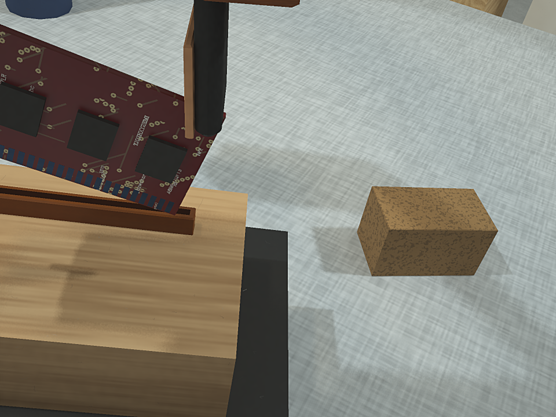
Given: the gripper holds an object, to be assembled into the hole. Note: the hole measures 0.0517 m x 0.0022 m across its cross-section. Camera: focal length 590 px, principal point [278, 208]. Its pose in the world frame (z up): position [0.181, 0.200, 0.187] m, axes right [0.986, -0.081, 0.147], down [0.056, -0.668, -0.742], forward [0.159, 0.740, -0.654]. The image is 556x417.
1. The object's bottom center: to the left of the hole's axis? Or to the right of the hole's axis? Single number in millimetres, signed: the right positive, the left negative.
-6.2

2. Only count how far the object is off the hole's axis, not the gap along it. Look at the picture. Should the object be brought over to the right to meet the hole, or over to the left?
right

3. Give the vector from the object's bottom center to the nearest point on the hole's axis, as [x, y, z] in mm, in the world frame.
[2.2, 18.3, 0.0]

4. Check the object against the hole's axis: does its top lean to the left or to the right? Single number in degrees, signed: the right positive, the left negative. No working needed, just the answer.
16

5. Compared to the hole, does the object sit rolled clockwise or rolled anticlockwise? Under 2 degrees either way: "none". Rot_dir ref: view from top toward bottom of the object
none

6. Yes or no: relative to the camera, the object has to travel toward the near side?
No

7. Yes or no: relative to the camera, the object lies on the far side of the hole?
No

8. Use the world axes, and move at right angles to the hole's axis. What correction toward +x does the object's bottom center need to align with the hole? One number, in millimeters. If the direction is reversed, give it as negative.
2.2

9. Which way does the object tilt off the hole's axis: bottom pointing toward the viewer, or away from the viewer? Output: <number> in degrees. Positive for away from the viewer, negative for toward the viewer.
9

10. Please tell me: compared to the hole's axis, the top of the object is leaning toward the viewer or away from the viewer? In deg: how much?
Toward, 9 degrees

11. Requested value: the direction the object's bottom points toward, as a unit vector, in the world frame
[-0.29, 0.08, -0.95]

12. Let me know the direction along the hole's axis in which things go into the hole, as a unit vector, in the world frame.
[0.00, 0.00, -1.00]
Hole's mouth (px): [91, 200]
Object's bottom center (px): [61, 176]
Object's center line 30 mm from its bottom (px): [94, 65]
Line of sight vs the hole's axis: 49 degrees
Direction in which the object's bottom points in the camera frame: [-0.44, 0.64, 0.64]
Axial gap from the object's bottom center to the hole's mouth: 22.9 mm
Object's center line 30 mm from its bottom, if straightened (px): [45, 46]
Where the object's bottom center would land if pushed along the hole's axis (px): [70, 250]
